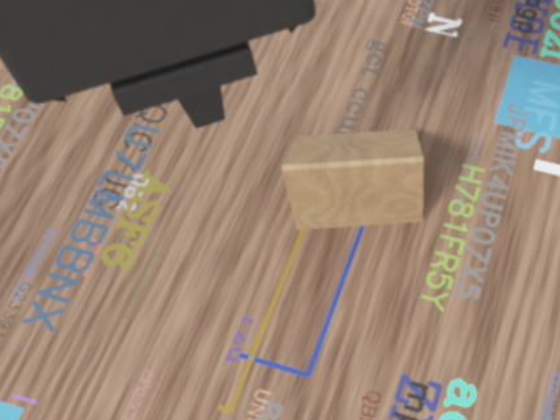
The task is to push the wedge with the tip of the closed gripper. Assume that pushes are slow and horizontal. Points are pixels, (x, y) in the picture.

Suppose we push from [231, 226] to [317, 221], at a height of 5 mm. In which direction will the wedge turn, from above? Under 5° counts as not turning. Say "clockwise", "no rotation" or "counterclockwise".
counterclockwise
